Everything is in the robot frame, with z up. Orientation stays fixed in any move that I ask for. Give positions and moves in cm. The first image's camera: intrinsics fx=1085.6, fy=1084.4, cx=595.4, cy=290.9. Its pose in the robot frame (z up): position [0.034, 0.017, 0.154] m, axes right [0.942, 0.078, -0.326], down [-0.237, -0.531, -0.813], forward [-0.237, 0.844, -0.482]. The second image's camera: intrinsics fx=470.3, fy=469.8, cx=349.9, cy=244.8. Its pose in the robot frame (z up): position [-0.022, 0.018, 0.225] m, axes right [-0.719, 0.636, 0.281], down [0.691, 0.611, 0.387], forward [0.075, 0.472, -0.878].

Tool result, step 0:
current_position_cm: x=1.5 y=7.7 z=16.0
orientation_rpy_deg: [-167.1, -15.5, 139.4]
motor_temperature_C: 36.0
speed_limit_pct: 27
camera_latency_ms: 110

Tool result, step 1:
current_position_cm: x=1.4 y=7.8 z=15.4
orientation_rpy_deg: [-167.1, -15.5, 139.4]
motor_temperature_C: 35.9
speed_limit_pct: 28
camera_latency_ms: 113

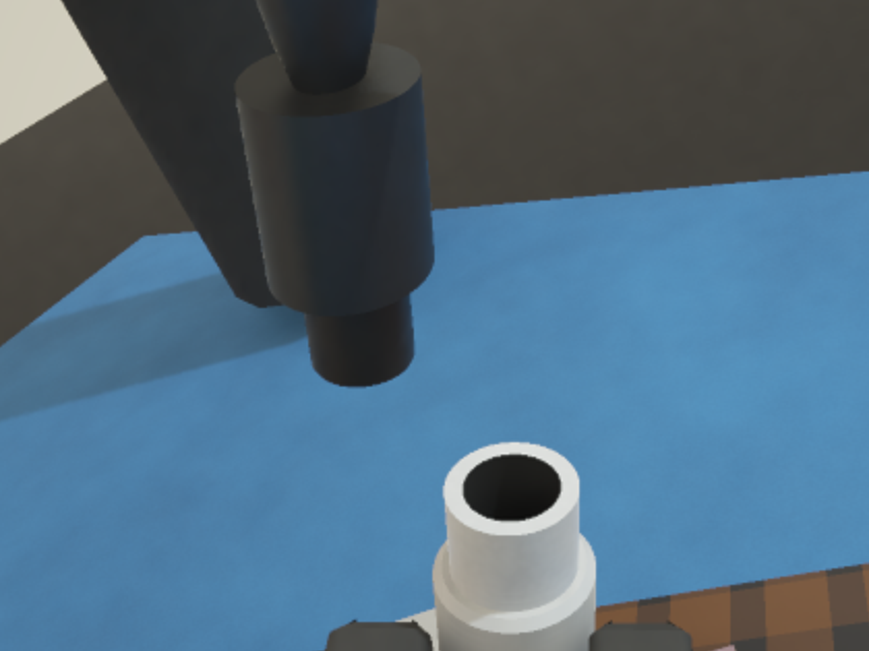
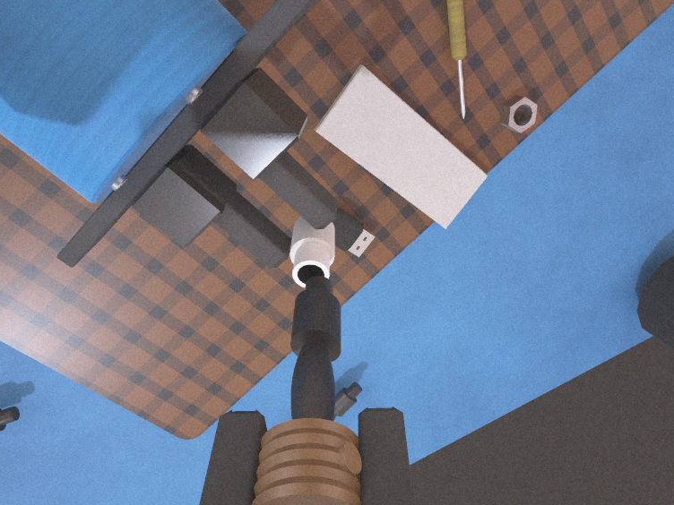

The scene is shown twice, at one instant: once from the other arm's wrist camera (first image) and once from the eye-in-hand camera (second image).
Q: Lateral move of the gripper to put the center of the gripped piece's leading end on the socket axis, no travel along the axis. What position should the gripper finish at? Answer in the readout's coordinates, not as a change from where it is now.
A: x=2.3 y=8.4 z=15.1
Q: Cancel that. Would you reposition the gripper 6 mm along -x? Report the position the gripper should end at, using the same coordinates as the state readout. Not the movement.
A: x=0.8 y=7.8 z=15.4
